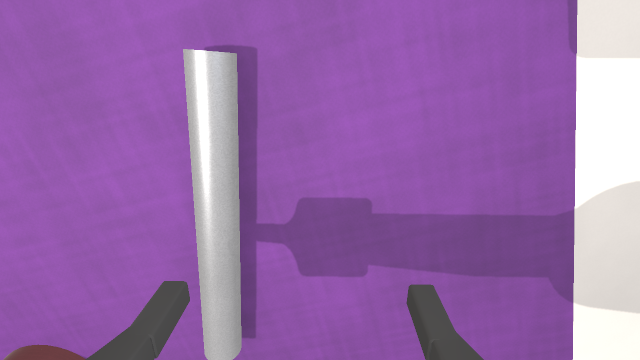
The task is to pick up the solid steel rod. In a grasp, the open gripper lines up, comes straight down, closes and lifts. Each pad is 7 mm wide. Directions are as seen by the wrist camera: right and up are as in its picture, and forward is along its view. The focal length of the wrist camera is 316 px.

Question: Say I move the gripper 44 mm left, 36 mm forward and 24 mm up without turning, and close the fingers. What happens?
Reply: It's held firmly, and lifts cleanly.
